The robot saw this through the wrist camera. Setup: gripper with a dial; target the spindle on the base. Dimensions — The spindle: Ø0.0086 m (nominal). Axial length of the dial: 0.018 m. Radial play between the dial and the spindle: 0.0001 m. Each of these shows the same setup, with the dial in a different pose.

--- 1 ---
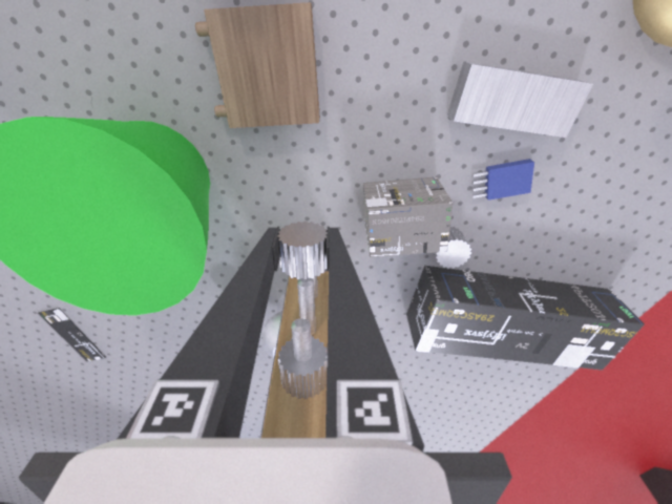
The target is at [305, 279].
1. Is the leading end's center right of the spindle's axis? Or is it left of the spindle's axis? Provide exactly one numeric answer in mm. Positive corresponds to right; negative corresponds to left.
0
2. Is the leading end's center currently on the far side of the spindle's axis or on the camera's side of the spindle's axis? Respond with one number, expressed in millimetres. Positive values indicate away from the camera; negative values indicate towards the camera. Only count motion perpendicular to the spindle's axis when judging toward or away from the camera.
0
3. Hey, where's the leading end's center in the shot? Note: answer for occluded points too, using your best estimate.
[304, 264]
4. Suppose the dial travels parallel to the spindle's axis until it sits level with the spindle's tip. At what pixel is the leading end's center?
[305, 279]

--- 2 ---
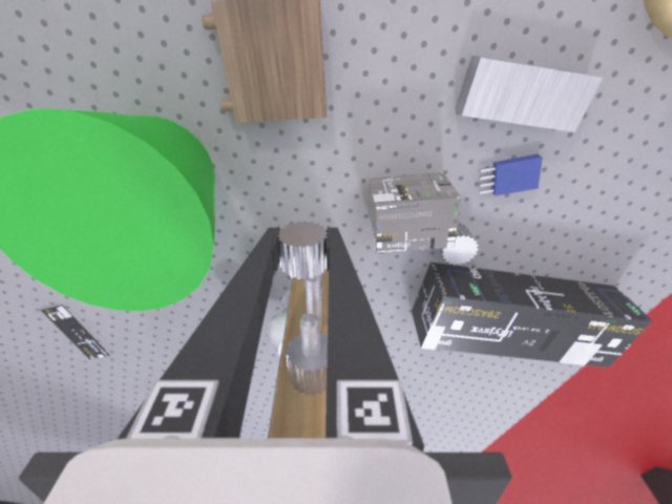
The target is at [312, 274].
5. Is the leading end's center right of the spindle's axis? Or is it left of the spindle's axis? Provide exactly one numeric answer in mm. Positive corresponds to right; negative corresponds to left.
-4
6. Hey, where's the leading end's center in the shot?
[304, 264]
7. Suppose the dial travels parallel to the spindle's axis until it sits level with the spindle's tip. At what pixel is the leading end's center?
[305, 274]

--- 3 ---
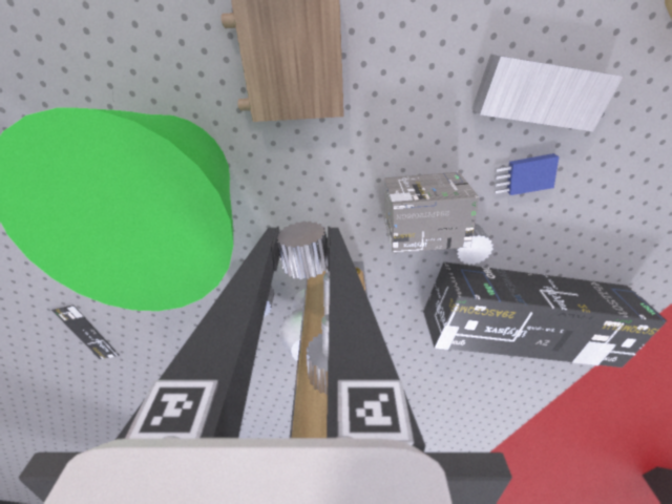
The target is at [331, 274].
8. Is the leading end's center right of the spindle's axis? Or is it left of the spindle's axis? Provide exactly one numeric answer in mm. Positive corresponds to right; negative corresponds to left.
-12
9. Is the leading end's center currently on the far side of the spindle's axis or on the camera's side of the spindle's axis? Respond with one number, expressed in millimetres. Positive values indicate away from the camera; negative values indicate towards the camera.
+1
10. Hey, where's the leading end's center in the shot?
[307, 264]
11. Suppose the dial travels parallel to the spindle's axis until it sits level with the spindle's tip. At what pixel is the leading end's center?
[307, 273]

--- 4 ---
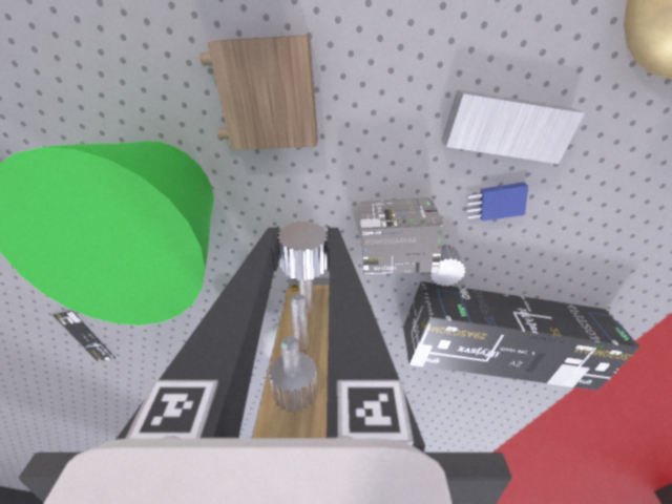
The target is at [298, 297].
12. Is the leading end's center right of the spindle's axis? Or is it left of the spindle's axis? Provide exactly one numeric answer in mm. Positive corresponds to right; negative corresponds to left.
+4
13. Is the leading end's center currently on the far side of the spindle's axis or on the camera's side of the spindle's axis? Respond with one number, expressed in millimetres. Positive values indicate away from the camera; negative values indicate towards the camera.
-1
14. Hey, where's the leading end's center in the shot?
[304, 263]
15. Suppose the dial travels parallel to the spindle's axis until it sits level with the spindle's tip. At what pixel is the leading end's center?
[306, 297]

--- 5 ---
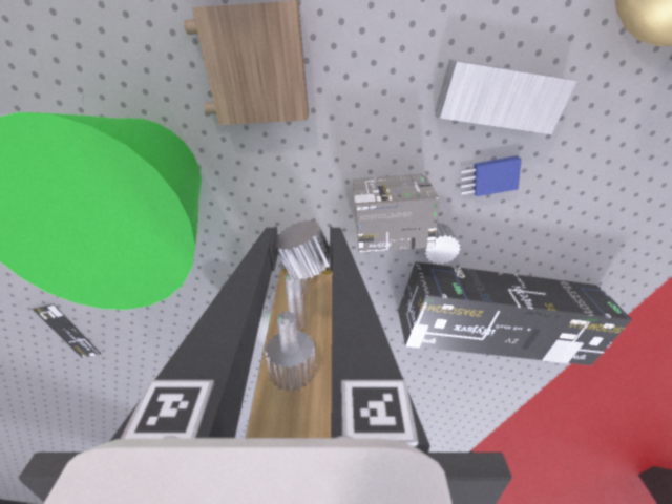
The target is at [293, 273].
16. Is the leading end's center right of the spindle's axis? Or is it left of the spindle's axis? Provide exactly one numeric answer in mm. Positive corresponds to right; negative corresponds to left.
+9
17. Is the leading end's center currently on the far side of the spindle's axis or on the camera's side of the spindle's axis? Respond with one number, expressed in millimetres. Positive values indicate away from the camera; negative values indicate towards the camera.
-5
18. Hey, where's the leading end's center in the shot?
[310, 263]
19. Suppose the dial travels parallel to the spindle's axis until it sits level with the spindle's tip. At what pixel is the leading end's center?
[311, 277]

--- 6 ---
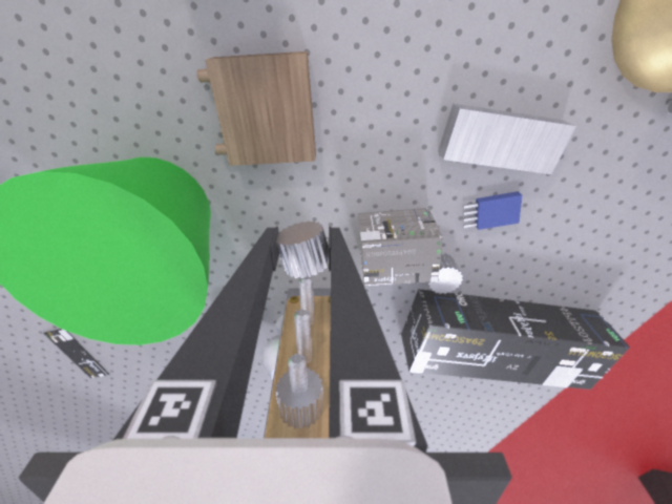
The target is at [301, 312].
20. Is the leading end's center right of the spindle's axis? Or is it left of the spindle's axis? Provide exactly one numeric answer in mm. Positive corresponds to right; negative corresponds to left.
+5
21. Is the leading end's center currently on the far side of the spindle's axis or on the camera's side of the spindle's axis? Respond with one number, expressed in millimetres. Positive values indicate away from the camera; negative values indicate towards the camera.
+2
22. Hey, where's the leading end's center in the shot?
[308, 264]
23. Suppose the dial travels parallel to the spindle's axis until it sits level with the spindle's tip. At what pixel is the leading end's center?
[310, 309]

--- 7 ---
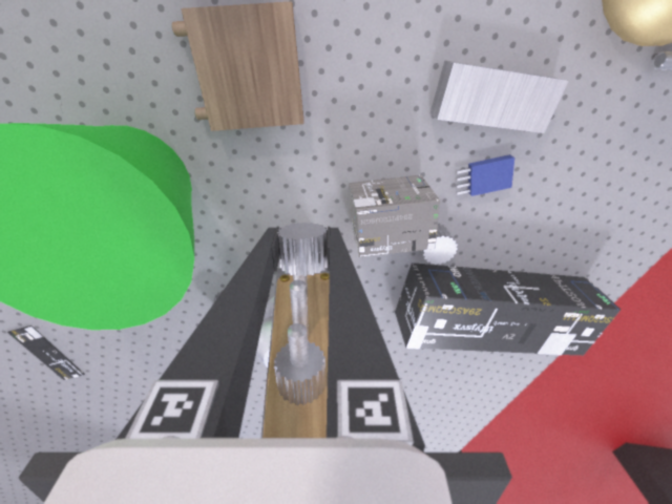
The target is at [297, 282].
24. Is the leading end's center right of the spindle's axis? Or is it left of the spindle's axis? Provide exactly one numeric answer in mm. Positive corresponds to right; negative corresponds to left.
+4
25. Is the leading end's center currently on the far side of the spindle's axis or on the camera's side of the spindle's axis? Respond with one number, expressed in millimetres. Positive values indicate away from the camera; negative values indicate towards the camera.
+1
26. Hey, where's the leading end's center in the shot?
[304, 264]
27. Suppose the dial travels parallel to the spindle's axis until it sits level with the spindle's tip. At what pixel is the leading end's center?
[305, 281]

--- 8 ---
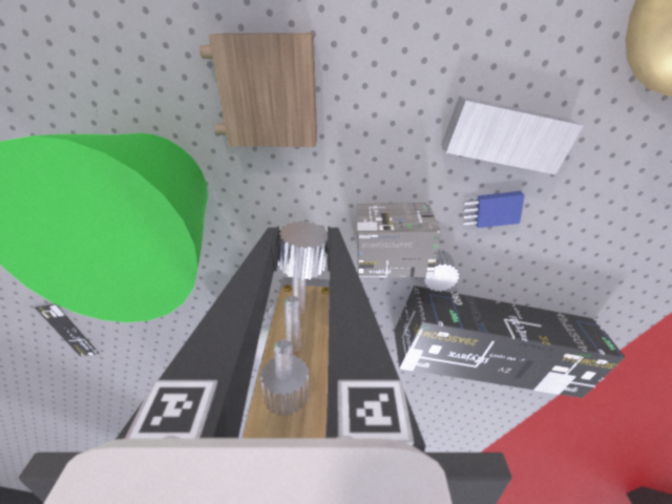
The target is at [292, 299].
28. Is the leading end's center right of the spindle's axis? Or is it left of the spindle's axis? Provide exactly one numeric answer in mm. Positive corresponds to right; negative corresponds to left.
+5
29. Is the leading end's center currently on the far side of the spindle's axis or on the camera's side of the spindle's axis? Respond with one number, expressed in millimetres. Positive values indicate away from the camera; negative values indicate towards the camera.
+1
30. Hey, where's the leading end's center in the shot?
[301, 264]
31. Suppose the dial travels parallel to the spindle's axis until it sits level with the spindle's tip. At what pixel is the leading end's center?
[302, 297]
